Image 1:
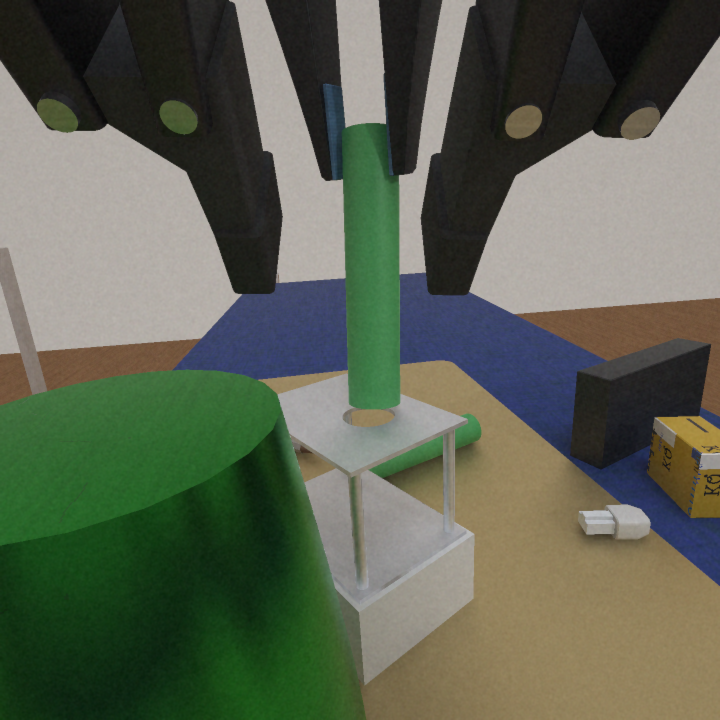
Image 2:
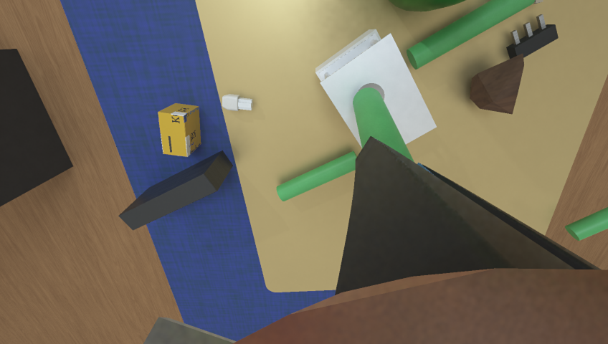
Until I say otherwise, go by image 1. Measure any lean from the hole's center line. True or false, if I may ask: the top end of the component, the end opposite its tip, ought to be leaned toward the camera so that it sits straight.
True
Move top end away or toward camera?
toward
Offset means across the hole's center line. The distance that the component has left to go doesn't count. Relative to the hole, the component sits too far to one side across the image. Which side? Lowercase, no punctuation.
right
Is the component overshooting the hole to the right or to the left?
right
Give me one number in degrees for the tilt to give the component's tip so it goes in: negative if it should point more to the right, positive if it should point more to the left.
-2°
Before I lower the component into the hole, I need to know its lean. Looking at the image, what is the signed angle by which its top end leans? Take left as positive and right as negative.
-2°
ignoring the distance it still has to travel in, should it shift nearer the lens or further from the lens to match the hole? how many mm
nearer the lens, 2.2 mm
